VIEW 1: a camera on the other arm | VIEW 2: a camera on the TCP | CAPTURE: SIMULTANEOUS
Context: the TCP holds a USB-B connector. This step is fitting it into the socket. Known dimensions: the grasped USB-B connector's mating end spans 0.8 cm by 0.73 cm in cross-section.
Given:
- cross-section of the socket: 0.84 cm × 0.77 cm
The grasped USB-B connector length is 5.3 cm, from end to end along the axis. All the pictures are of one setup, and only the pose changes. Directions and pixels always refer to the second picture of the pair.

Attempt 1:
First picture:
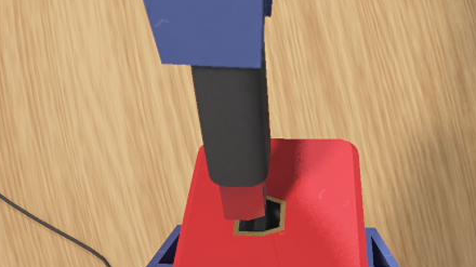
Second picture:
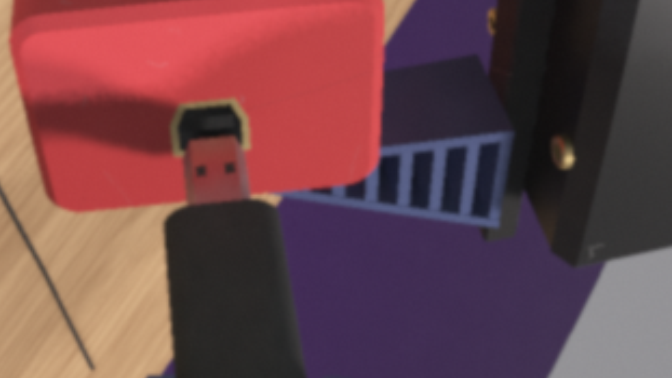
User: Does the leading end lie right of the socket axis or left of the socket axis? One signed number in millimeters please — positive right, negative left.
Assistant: +0.1

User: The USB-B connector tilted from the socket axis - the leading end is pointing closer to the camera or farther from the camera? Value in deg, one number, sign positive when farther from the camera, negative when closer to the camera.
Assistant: 0

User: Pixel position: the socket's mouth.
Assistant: (209, 127)

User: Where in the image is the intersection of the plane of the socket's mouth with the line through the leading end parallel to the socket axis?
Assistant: (211, 140)

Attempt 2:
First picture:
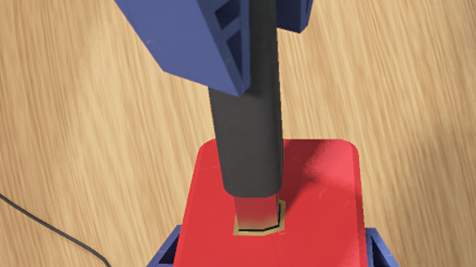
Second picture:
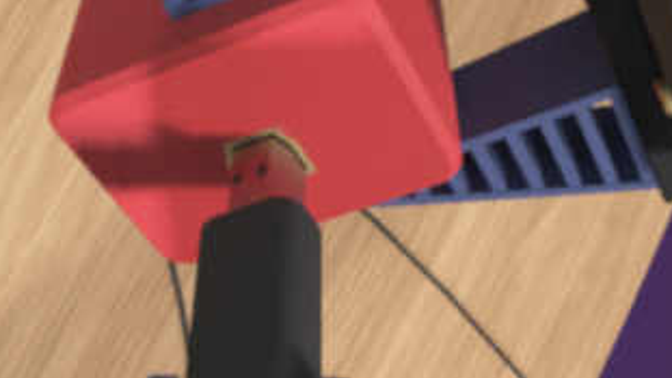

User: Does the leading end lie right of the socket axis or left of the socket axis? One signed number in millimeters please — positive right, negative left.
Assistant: 0.0

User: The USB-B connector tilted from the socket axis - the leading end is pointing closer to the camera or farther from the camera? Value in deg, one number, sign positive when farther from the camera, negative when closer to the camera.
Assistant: 0

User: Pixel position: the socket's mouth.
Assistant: (265, 159)

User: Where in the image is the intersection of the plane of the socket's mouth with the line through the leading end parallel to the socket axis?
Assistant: (265, 160)

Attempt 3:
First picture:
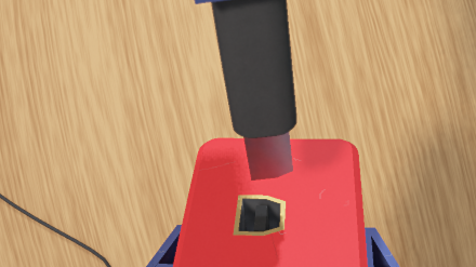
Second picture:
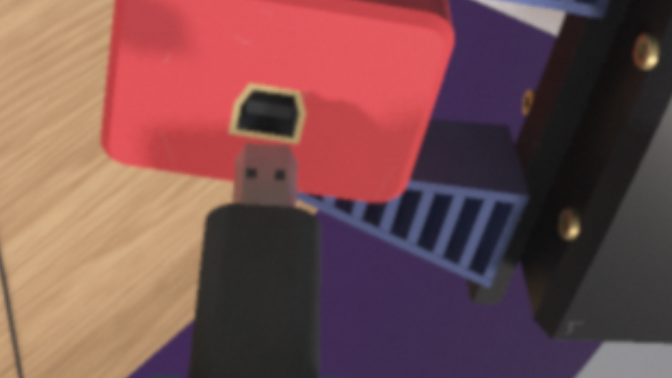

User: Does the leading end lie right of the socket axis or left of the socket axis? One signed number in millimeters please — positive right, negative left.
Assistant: 0.0

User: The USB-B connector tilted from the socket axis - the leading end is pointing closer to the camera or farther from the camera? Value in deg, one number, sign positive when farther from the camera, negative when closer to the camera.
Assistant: -3

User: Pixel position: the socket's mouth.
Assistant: (269, 113)

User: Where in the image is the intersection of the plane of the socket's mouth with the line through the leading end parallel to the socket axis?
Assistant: (270, 97)

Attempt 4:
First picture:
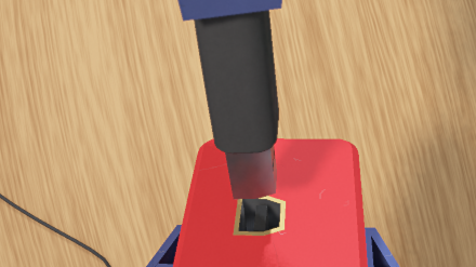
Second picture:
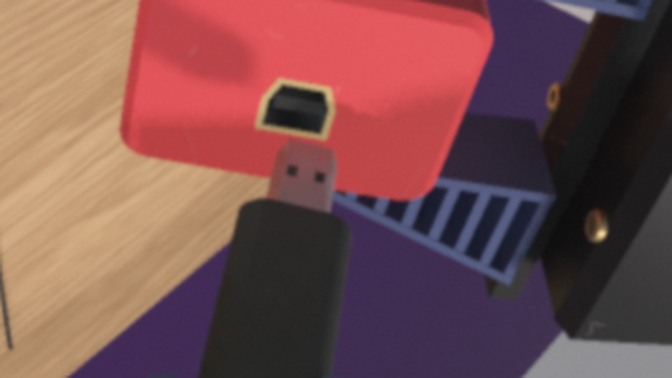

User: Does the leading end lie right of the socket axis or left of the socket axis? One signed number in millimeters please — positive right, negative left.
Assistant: +1.4

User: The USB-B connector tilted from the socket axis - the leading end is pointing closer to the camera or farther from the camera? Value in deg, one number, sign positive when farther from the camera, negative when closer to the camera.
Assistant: -2

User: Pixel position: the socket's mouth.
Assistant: (297, 108)

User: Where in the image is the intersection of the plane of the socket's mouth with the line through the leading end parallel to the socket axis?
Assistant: (307, 110)

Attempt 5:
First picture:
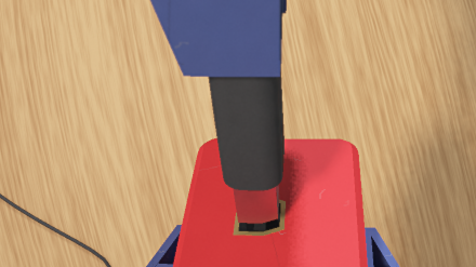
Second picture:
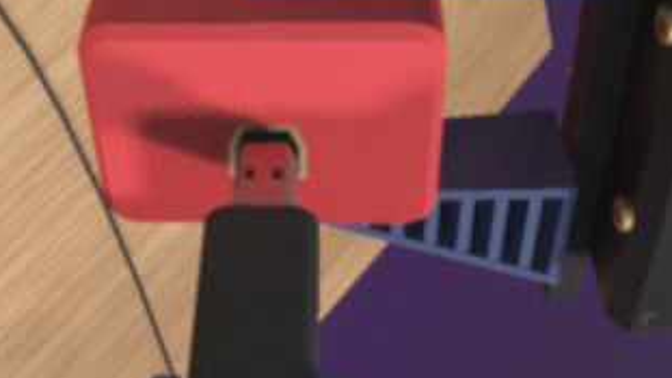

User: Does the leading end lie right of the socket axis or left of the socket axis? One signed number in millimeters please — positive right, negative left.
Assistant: 0.0

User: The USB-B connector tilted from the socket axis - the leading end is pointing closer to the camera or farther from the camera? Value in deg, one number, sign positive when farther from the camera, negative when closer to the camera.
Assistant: 0

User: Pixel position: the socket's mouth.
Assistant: (267, 151)

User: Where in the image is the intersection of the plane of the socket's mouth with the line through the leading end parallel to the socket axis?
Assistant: (267, 151)
